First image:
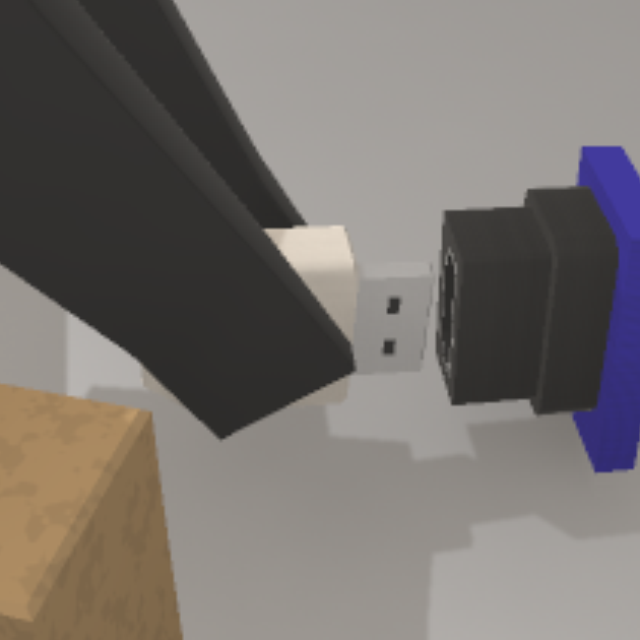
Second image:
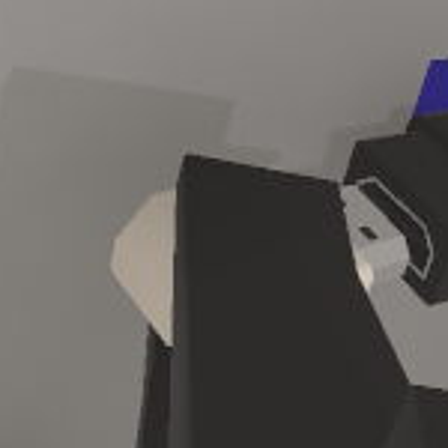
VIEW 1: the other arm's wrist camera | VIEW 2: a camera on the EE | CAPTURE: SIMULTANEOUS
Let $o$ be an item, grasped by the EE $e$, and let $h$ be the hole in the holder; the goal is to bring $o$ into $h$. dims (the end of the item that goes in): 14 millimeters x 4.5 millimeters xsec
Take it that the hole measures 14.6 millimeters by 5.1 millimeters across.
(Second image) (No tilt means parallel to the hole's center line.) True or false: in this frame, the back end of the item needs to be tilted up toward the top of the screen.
True
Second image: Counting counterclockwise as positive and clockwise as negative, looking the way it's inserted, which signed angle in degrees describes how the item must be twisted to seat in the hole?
3.9°
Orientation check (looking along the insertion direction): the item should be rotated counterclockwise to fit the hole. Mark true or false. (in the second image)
True
